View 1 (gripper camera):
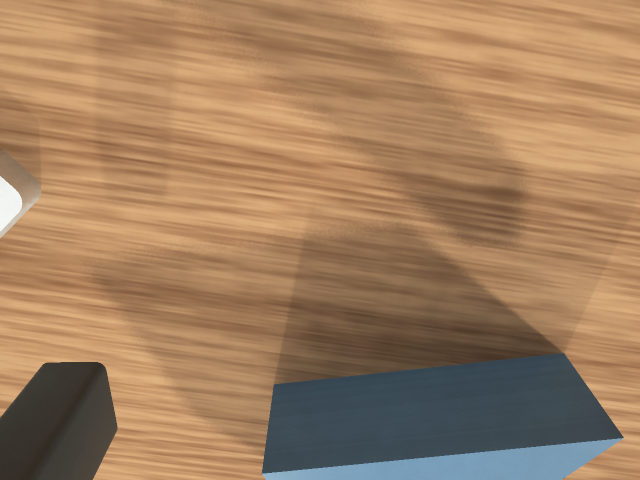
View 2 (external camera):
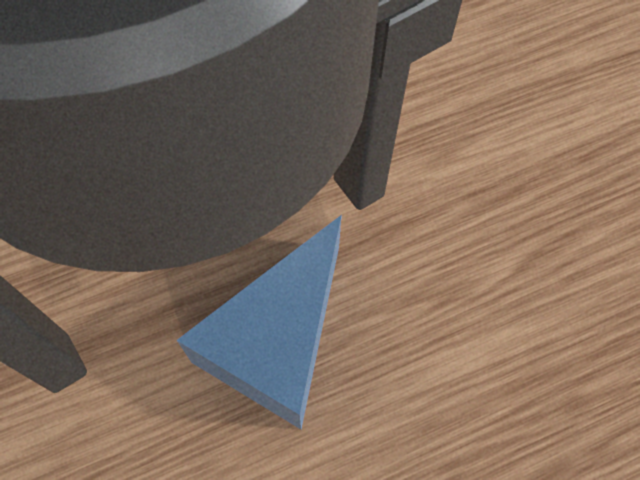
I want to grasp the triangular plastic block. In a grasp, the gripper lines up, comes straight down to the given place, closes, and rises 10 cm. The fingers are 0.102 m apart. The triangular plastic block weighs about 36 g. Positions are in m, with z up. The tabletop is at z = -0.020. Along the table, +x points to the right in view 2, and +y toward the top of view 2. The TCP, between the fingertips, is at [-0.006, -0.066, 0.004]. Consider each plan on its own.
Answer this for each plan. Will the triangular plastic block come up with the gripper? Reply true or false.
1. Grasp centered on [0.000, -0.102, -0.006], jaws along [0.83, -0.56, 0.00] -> true
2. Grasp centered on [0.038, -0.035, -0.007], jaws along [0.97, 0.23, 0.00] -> false
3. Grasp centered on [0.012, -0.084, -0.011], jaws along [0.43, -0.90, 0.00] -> true
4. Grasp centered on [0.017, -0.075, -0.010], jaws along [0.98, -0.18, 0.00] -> true
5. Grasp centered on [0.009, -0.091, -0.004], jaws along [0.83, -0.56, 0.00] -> true
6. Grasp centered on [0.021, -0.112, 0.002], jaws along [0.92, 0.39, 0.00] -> false
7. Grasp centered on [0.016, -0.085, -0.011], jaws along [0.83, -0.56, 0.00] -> true
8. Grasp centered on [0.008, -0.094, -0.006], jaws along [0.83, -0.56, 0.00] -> true
